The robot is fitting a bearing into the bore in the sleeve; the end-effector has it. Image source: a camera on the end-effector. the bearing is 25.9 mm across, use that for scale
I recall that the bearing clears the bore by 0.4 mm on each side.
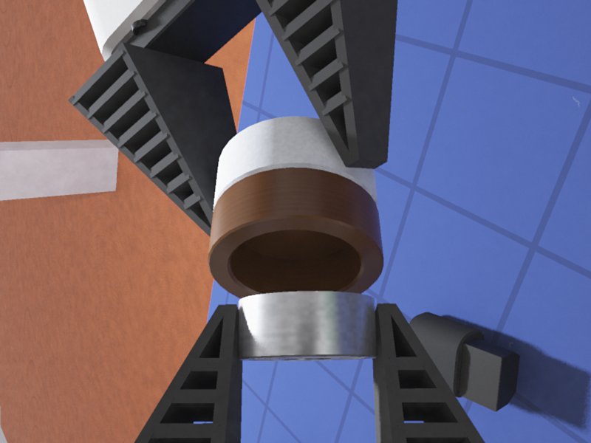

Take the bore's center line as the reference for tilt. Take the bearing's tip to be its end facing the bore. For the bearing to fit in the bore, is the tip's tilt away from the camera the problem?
No
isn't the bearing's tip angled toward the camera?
yes
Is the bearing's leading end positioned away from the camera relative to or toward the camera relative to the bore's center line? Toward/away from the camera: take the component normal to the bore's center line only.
toward
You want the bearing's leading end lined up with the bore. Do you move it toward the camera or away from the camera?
away
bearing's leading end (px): (306, 301)
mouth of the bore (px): (295, 269)
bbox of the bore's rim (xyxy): [230, 231, 361, 300]
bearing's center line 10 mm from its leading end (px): (307, 354)
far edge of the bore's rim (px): (296, 300)
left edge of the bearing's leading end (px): (239, 302)
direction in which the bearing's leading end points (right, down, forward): [-0.01, -0.96, 0.27]
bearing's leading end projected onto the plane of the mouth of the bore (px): (306, 264)
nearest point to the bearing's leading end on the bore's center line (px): (295, 305)
